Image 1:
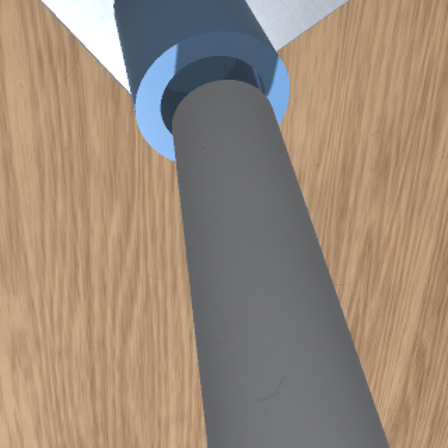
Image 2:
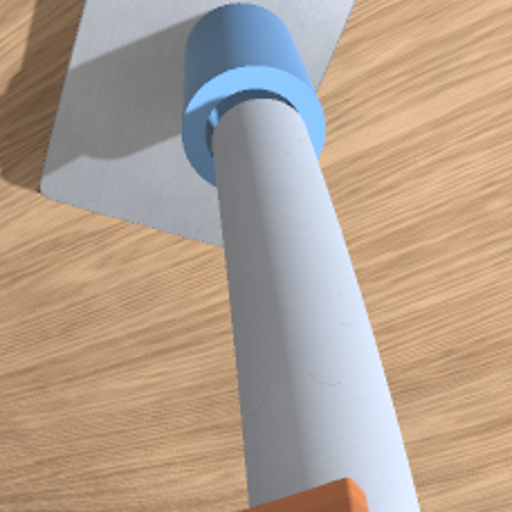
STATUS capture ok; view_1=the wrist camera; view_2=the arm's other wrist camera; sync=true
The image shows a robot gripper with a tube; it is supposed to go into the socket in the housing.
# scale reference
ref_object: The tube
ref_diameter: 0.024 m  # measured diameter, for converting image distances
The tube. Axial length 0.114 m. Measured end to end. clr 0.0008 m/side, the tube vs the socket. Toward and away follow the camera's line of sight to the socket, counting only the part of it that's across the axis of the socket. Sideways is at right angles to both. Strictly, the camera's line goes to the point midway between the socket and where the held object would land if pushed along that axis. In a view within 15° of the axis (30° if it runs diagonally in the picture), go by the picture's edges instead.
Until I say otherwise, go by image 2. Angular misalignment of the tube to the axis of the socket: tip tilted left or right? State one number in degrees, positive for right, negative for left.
-1.5

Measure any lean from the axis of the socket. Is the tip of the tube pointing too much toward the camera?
Yes

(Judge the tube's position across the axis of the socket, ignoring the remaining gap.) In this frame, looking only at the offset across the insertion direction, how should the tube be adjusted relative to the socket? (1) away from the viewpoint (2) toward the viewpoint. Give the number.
1

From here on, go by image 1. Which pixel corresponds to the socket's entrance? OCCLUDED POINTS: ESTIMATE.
(212, 103)

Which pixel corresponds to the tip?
(222, 124)

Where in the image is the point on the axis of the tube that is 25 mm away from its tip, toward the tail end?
(237, 190)

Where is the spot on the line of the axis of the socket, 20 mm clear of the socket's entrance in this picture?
(231, 150)

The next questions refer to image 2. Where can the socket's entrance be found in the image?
(254, 134)

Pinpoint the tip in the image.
(259, 140)

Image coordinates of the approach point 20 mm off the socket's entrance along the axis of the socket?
(261, 172)

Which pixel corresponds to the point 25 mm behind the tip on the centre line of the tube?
(273, 202)

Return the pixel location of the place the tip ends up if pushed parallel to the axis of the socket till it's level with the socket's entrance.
(257, 128)

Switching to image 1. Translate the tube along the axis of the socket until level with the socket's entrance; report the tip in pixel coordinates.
(216, 108)

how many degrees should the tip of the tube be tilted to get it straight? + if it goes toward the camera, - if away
+2.6°

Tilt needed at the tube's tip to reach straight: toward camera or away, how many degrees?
Toward, 2.6°

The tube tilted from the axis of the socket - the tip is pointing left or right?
right

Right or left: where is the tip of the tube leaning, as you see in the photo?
right
